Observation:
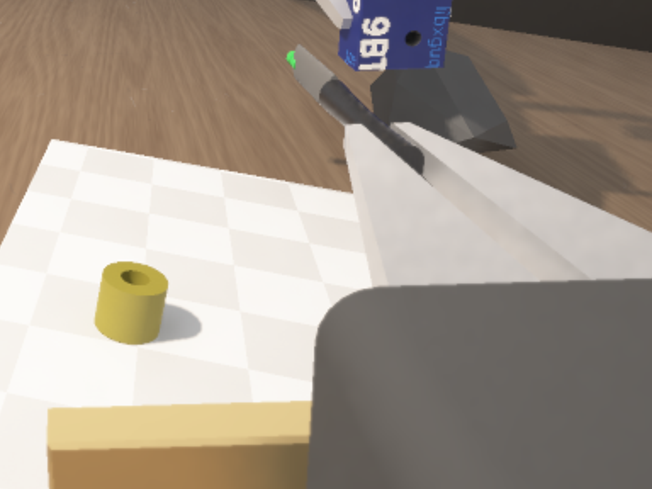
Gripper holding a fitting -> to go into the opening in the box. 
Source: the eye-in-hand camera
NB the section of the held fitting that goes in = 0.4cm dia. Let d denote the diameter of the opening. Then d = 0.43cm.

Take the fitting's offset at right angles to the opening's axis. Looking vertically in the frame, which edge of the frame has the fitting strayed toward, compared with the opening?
The bottom edge
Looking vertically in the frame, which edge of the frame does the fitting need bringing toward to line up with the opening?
The top edge
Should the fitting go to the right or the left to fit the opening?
It should go to the right.
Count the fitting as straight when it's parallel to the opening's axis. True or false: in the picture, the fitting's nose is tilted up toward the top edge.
False
